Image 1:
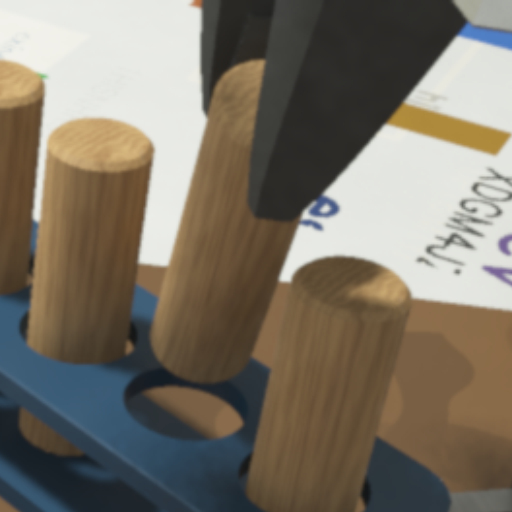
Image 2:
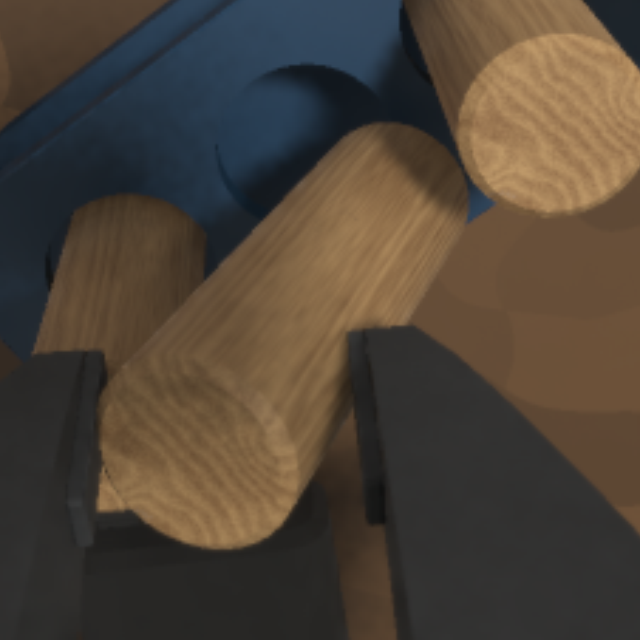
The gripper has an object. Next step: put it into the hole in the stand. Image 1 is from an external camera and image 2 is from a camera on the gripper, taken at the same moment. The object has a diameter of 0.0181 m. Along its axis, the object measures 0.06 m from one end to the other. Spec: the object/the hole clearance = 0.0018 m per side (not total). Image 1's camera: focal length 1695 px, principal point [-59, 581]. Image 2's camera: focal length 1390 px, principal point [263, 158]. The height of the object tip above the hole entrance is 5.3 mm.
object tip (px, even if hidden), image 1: [200, 343]
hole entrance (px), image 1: [185, 402]
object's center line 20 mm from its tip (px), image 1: [222, 273]
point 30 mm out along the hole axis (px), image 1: [212, 250]
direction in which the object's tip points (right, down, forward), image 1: [-0.04, 0.45, 0.89]
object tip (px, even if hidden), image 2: [396, 192]
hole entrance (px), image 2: [305, 149]
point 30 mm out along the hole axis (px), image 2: [315, 258]
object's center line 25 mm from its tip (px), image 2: [328, 279]
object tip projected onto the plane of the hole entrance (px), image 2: [392, 175]
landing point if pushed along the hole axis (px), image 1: [196, 367]
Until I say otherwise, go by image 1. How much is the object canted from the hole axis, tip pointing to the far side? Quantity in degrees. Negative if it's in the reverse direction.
21.1
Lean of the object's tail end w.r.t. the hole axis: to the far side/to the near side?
near side
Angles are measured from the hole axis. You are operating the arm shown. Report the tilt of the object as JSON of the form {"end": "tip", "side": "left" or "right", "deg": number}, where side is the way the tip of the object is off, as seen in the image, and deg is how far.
{"end": "tip", "side": "left", "deg": 4.3}
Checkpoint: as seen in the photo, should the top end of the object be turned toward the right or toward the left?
left
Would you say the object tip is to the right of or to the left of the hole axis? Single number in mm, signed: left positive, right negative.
-0.8
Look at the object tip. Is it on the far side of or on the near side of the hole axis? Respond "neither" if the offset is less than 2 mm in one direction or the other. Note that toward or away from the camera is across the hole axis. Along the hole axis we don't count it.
far side
